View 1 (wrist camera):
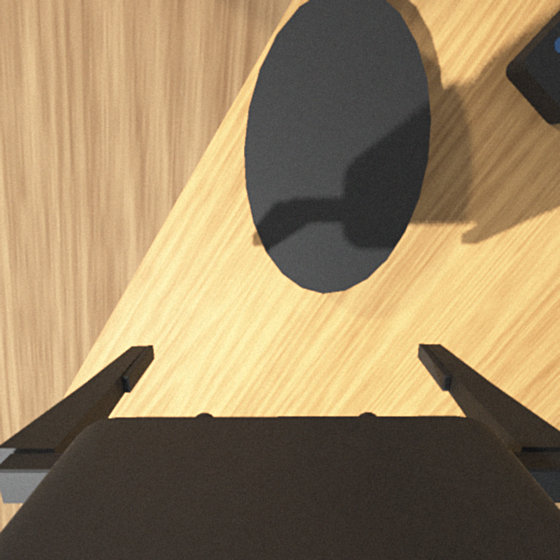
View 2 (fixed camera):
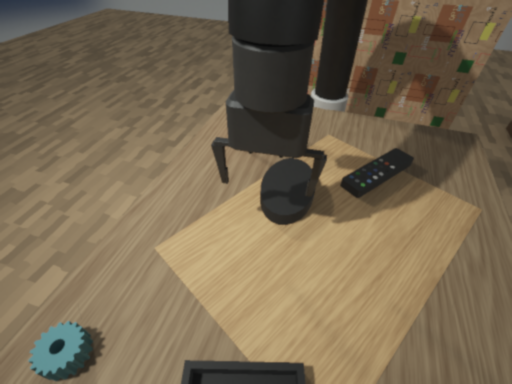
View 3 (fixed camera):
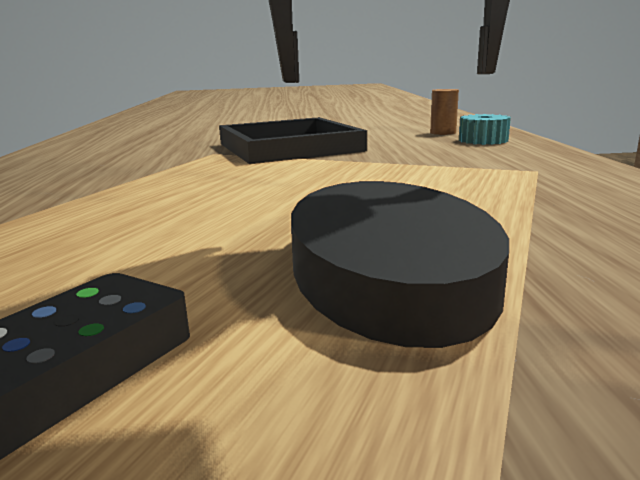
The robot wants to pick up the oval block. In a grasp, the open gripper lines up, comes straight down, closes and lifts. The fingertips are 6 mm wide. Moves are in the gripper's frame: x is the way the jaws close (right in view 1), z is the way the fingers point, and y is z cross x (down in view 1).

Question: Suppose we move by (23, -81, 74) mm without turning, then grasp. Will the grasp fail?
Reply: No.
